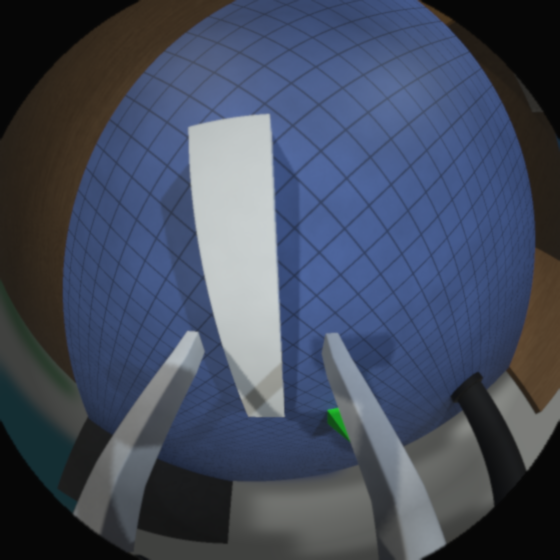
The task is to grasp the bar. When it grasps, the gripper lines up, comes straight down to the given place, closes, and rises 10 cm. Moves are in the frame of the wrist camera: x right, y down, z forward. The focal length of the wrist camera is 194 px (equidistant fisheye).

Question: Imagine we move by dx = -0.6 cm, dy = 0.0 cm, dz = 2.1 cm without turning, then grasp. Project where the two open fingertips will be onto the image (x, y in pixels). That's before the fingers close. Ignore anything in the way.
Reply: (204, 332) and (307, 334)

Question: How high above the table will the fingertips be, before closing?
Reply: 2.1 cm

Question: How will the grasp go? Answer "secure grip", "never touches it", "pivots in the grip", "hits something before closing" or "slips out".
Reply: secure grip

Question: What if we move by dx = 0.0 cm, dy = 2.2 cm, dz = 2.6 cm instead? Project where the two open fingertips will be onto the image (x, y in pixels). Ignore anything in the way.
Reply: (217, 360) and (314, 361)
